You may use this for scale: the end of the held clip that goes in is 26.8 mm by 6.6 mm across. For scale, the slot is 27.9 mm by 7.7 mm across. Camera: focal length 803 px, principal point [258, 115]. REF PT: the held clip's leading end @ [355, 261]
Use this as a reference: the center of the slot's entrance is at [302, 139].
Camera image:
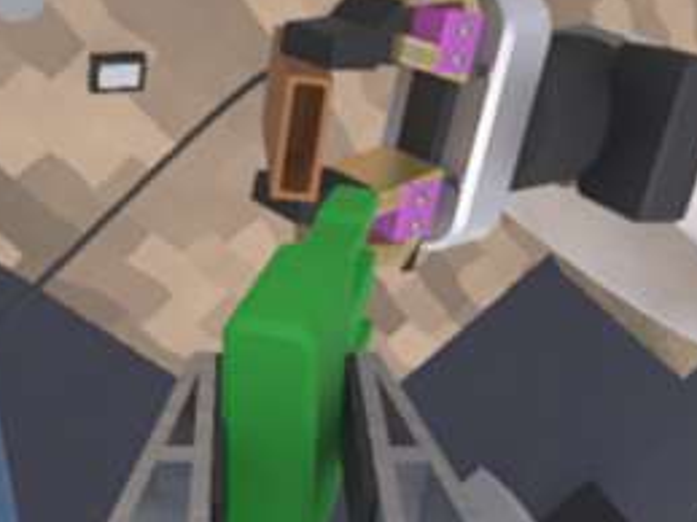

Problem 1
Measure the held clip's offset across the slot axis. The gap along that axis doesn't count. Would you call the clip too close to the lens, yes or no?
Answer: Yes
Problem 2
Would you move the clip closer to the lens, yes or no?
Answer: No
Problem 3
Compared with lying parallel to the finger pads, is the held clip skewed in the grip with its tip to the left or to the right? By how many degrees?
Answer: right, 18 deg
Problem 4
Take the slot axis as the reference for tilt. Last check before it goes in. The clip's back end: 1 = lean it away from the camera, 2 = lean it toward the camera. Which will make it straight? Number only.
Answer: 1
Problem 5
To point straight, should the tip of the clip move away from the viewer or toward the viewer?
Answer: toward
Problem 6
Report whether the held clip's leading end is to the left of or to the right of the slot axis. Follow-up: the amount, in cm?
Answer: right, 0.31 cm
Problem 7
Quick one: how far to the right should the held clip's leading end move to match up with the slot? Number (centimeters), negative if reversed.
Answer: -0.31
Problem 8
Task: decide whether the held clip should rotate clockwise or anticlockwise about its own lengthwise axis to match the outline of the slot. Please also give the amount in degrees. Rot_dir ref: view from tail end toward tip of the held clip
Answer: clockwise, 7 deg
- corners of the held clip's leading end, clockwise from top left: [336, 185], [380, 190], [373, 334], [332, 327]
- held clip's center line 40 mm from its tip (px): [288, 412]
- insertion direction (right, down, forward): [-0.04, -0.30, 0.95]
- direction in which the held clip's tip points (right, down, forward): [0.29, -0.25, 0.92]
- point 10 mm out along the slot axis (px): [306, 154]
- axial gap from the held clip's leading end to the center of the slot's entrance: 6.99 cm
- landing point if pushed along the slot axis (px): [310, 122]
